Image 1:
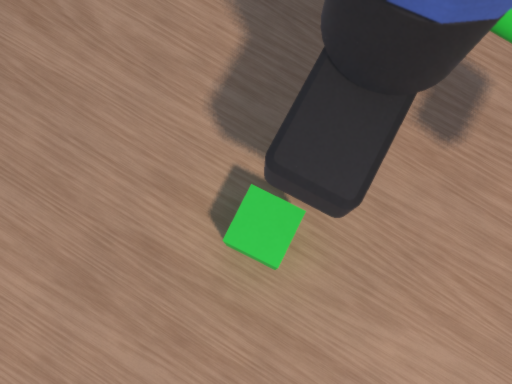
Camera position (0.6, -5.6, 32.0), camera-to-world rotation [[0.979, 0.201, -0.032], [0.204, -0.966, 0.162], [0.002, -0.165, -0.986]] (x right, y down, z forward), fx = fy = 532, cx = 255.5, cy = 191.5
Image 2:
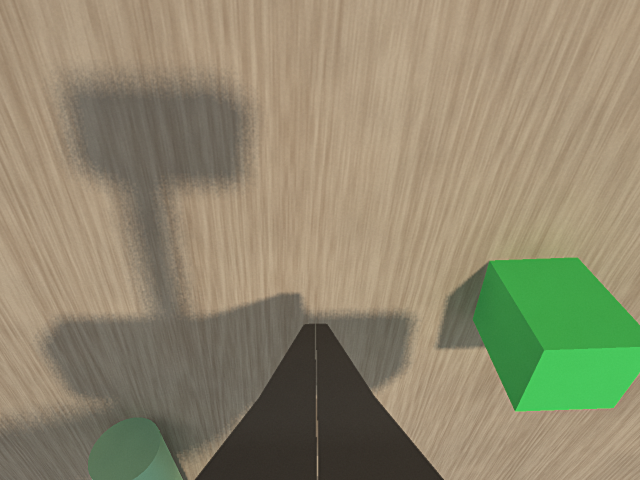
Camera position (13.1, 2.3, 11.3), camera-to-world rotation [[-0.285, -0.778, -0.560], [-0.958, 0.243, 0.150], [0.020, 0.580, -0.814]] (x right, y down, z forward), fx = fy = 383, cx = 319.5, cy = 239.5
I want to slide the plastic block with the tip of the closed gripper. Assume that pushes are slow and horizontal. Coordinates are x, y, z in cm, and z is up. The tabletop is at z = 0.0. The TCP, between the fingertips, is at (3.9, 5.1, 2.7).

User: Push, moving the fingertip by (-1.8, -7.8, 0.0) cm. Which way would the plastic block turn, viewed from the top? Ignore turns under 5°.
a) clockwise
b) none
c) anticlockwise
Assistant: a

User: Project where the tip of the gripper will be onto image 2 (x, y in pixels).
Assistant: (559, 312)

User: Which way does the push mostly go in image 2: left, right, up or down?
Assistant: right

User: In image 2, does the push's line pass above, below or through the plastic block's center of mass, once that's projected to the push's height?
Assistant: Above it
